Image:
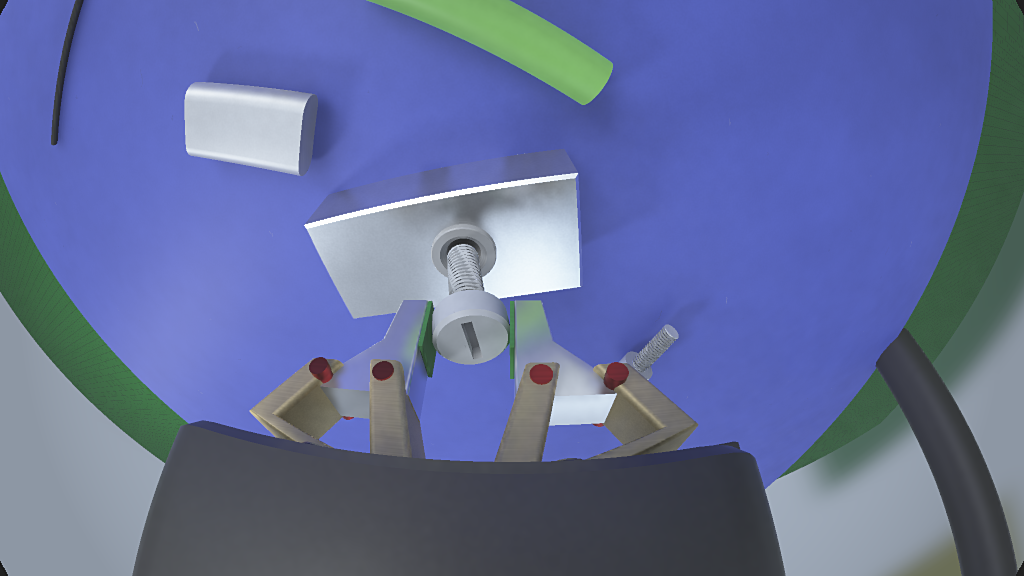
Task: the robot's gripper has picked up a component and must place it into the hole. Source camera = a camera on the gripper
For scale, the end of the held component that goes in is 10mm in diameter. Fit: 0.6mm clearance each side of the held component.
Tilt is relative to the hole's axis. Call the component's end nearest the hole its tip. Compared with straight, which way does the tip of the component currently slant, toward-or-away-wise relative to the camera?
Away from the camera
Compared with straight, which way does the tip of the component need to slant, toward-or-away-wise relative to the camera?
Toward the camera
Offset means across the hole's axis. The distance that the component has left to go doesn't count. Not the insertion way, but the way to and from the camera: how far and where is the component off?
1 mm too close to the camera
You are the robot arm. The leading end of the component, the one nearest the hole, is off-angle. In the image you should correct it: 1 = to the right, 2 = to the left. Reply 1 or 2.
1
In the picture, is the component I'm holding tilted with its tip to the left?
Yes
